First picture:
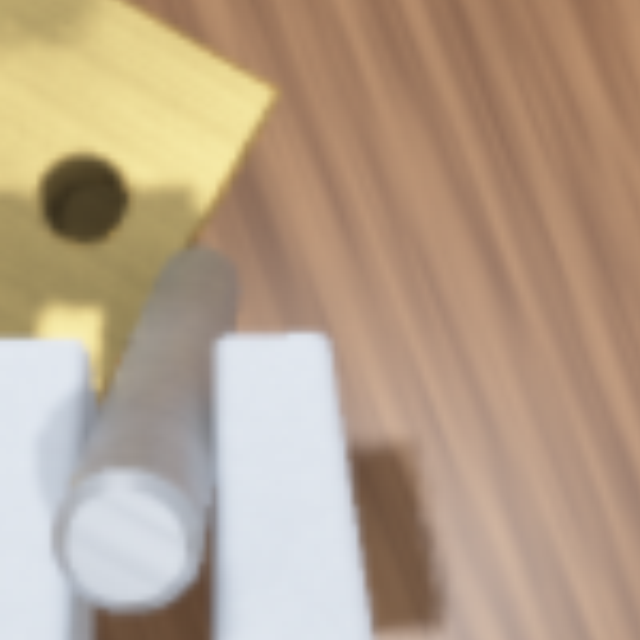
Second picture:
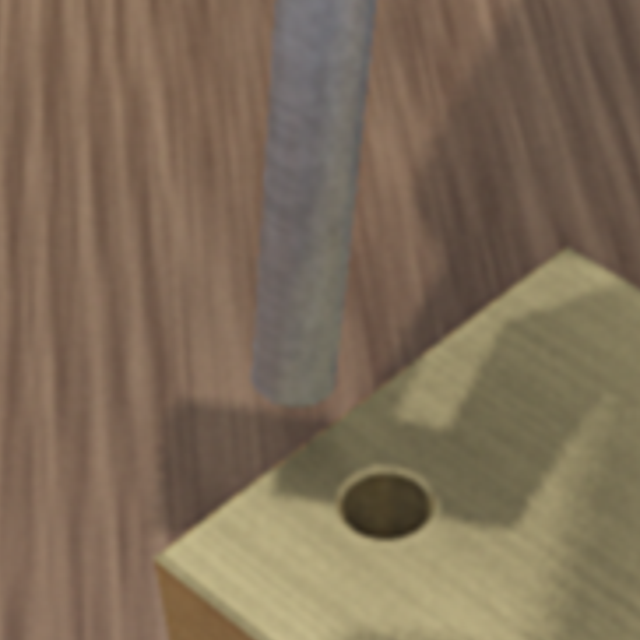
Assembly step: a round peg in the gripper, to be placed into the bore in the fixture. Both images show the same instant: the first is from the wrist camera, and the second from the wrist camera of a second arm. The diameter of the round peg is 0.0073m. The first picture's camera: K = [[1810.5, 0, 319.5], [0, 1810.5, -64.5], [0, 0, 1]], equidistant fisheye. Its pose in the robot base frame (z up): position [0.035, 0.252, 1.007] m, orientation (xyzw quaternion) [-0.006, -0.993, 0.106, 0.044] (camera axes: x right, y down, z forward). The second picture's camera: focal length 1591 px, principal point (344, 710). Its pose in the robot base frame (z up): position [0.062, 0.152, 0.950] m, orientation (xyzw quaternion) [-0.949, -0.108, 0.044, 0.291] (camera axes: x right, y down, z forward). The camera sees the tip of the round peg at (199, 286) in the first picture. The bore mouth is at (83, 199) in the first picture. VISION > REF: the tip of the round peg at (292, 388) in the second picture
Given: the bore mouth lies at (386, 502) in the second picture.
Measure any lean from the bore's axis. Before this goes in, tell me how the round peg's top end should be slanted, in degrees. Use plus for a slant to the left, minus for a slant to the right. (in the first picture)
-4°

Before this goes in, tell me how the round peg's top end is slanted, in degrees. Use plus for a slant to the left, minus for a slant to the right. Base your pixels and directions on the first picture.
+4°

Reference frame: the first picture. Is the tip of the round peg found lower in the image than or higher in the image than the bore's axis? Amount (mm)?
7.7 mm lower

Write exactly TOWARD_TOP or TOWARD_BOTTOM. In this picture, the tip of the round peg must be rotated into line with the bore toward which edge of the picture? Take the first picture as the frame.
TOWARD_BOTTOM

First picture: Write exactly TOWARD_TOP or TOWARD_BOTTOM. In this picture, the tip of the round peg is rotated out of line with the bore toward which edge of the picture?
TOWARD_TOP
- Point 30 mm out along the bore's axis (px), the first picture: (65, 170)
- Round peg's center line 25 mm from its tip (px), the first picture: (182, 346)
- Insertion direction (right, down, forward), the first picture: [-0.09, 0.21, 0.97]
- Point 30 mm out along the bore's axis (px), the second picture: (386, 214)
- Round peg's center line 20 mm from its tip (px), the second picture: (311, 174)
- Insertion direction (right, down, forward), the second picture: [0.02, 0.56, 0.83]
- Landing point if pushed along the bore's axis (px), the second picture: (294, 419)
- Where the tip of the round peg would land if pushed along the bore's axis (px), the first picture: (198, 287)
